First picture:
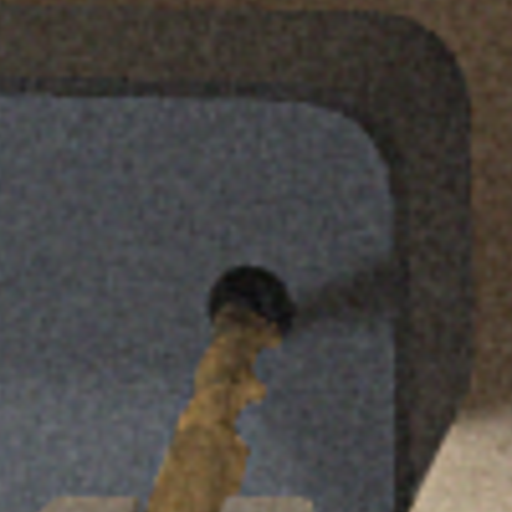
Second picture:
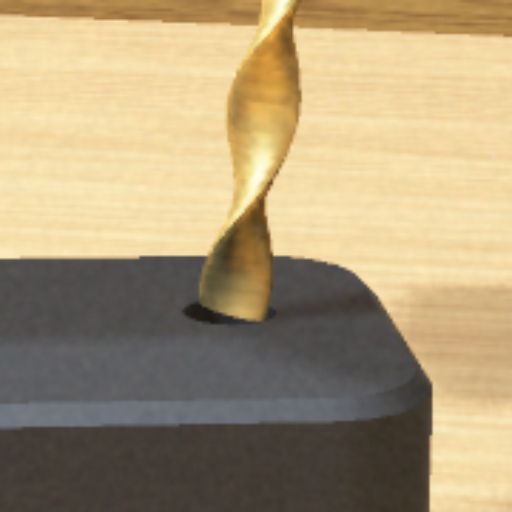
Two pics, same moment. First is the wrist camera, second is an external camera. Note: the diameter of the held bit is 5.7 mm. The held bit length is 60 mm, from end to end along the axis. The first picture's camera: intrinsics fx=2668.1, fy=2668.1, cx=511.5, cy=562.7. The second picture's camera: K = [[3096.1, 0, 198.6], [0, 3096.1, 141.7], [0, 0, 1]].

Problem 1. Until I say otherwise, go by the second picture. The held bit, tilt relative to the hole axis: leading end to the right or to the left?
Left
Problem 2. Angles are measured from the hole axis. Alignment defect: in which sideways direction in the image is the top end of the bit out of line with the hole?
Right
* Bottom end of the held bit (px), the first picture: [249, 326]
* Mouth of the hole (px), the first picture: [250, 308]
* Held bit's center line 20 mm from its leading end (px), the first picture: [225, 401]
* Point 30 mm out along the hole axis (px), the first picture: [159, 416]
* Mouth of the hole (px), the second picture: [229, 312]
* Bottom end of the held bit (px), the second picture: [232, 311]
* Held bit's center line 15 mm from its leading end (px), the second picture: [260, 124]
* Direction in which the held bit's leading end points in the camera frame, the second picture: [-0.14, 0.97, 0.22]
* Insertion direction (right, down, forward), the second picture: [-0.02, 0.98, 0.22]
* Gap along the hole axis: 0.5 mm
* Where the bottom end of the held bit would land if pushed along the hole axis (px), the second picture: [231, 317]
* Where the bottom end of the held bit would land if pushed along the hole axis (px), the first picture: [250, 325]
